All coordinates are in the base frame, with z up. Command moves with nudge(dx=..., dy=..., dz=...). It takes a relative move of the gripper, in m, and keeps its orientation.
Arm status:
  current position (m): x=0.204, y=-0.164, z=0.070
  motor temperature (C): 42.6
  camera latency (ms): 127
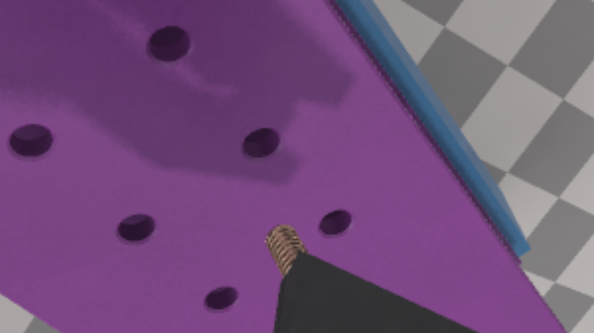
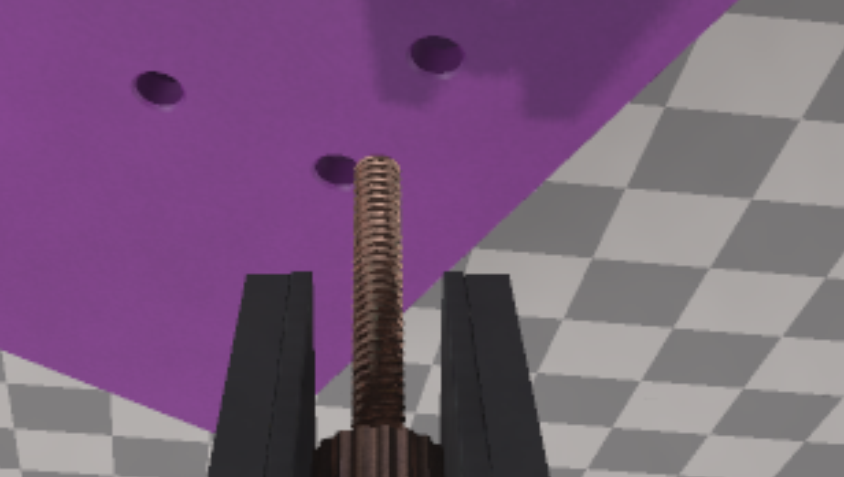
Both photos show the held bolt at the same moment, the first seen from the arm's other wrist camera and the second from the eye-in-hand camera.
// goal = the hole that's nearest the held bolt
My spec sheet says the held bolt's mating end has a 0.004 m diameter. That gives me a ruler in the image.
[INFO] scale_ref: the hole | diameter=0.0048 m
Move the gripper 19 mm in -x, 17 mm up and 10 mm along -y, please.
nudge(dx=-0.019, dy=-0.010, dz=0.017)
